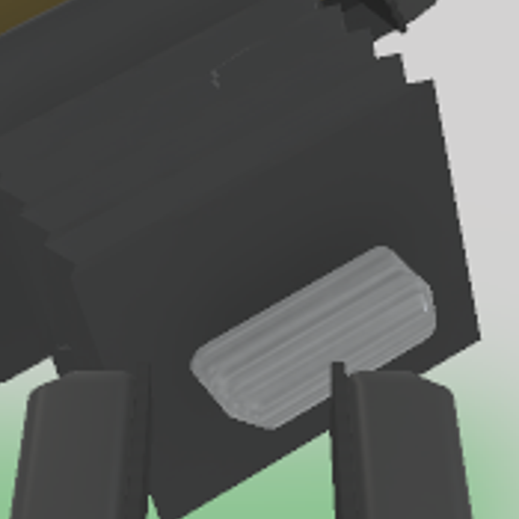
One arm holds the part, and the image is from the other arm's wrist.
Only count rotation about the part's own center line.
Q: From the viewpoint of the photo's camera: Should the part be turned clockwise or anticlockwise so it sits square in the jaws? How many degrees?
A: Anticlockwise, 12 degrees

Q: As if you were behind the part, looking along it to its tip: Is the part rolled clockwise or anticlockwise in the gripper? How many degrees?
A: Anticlockwise, 12 degrees

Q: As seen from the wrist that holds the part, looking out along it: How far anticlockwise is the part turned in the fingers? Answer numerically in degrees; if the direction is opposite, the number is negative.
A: 12
